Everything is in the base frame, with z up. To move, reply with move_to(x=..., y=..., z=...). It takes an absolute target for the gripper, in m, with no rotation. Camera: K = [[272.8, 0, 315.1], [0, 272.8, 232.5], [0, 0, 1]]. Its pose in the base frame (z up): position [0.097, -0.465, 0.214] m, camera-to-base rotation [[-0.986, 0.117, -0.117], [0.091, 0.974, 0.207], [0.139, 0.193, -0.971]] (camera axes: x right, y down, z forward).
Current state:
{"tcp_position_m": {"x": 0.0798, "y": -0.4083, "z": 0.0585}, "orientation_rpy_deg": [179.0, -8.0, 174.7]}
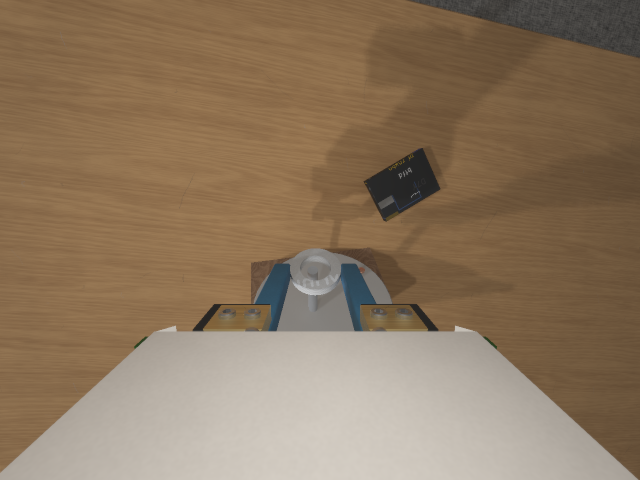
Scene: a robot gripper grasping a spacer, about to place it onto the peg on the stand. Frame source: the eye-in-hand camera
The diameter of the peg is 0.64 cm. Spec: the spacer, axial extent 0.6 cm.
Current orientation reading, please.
[179.0, -8.0, 174.7]
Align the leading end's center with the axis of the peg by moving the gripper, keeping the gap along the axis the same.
move_to(x=0.0810, y=-0.4101, z=0.0558)
